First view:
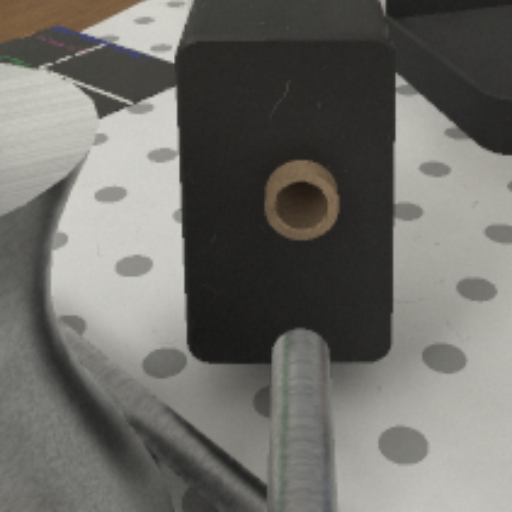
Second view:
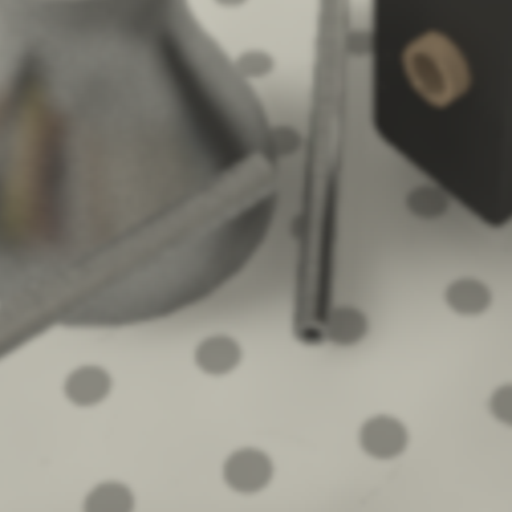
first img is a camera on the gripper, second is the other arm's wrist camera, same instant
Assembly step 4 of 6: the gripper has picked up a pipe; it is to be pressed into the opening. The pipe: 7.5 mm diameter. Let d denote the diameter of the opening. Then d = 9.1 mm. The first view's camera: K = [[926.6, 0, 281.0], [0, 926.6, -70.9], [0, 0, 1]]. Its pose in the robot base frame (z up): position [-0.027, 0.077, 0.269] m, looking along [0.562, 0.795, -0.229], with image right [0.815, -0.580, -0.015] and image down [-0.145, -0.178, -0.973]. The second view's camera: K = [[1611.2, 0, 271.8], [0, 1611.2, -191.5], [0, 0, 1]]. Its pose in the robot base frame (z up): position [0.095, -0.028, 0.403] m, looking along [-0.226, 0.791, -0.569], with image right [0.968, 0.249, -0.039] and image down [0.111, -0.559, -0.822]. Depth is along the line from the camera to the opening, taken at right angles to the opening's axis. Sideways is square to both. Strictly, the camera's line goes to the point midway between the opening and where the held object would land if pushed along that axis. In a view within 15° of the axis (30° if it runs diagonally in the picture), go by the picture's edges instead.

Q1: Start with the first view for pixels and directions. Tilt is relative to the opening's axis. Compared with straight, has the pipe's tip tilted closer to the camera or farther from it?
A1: Farther from the camera.
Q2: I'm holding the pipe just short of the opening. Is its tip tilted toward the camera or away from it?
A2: Away from the camera.
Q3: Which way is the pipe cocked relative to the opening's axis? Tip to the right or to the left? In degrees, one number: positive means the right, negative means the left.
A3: 0
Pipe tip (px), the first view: (300, 354)
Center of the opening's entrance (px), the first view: (301, 206)
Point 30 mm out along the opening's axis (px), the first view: (303, 316)
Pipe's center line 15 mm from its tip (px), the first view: (301, 437)
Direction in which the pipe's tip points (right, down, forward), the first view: [0.01, -0.19, 0.98]
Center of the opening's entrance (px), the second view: (427, 74)
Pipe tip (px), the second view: (264, 172)
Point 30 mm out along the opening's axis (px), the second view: (308, 152)
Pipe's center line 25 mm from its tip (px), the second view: (150, 241)
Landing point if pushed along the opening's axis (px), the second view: (426, 67)
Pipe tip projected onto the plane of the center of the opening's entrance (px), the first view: (298, 199)
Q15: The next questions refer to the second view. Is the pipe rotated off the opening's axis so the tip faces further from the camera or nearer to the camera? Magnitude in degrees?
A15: 2° further
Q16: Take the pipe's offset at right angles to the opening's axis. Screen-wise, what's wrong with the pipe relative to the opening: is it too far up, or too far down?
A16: It's too far up on the screen.
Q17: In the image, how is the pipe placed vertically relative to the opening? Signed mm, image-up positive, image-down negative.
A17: +1.3 mm
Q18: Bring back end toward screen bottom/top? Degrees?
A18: Toward screen bottom, 2°
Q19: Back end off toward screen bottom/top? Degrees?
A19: Toward screen top, 2°
